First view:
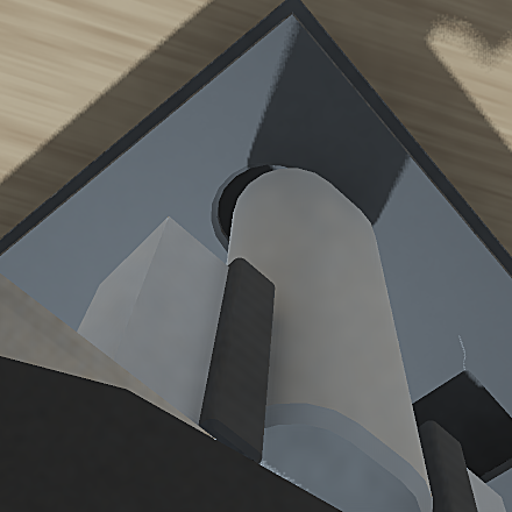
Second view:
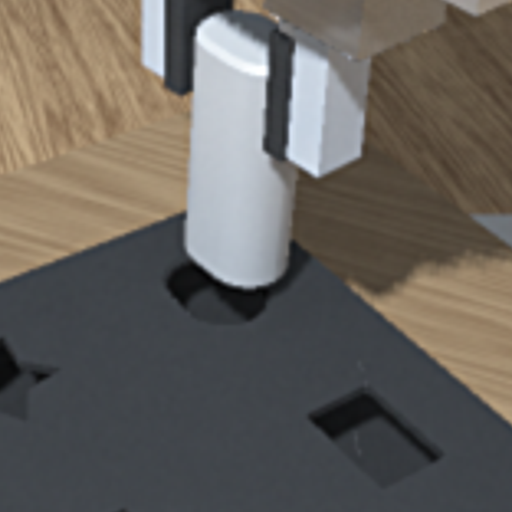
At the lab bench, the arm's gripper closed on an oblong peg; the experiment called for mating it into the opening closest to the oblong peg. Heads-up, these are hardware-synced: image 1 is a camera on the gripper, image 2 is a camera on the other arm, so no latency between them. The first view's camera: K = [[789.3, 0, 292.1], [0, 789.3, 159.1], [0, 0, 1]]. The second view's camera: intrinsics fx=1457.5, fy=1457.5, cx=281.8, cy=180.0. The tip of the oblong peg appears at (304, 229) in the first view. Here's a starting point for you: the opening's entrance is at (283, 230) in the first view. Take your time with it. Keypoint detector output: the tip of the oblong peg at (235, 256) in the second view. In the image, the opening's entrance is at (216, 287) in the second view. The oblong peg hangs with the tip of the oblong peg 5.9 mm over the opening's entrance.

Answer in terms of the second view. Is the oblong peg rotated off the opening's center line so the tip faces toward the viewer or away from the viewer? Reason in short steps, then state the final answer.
If it were straight, the oblong peg would be seen about 52° from end-on
It's seen about 50° from end-on
Its tail end leans 52 - 50 = 2° toward the viewer, so its tip points away from the viewer
Answer: Away
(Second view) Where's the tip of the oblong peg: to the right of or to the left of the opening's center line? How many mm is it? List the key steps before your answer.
Tip at (235, 256), opening at (216, 287)
Gap along the axis ≈ 5.9 mm
Pushed straight in, it lands at (234, 278)
Its miss has a component of 17.7 px to the right
Scale that way ≈ 4.87 px/mm
Offset = 17.7 / 4.87 = 3.6 mm
Answer: 3.6 mm right
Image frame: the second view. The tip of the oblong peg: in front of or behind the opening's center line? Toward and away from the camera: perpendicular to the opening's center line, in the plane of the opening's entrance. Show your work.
The second view: tip at (235, 256), opening at (216, 287)
The first view: tip at (304, 229), opening at (283, 230)
Let g be the gap along the axis, d the offset away from the second view's camera, and s the offset to the right in the second view
s ≈ 3.6 mm
In the second view it looks 6.4 mm out along the axis: 0.78 g + 0.63 d = 6.4
In the first view it looks -0.5 mm out along the axis: 0.44 g - 0.89 d - 0.11 s = -0.5
Solving: g = 5.8 mm, d = 3.0 mm
Answer: Behind
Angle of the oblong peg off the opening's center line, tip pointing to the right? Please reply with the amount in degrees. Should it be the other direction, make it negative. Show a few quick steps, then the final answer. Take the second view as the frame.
Tip at (235, 256)
50 mm back along its center line: (252, 47)
If it were straight, that would be at (245, 42)
The difference has a component of 7.3 px to the right
At about 5.44 px/mm, that's 7.3 / 5.44 = 1.3 mm
Its tail end leans asin(1.3 / 50) = 1° that way, so its tip points to the left
Answer: -1
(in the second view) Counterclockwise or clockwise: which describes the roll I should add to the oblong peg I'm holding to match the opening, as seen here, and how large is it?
Clockwise, 6°.
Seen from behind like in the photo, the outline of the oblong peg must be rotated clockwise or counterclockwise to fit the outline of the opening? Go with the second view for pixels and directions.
clockwise
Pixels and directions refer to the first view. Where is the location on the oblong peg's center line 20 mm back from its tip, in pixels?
(308, 303)
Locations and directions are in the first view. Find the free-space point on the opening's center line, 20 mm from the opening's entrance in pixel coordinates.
(278, 297)
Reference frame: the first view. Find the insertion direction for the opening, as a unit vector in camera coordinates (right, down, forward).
[0.02, -0.36, 0.93]
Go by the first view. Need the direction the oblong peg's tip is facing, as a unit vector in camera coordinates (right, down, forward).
[-0.01, -0.39, 0.92]
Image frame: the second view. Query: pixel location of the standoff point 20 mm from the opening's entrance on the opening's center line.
(219, 208)
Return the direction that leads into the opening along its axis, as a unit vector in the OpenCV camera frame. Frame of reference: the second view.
[-0.05, 0.82, 0.57]
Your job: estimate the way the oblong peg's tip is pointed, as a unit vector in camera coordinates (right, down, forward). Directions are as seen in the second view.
[-0.08, 0.80, 0.60]
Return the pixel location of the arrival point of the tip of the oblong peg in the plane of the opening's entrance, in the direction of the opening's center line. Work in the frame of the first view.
(305, 212)
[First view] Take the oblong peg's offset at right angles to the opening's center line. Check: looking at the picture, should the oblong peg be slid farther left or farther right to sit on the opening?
Farther left
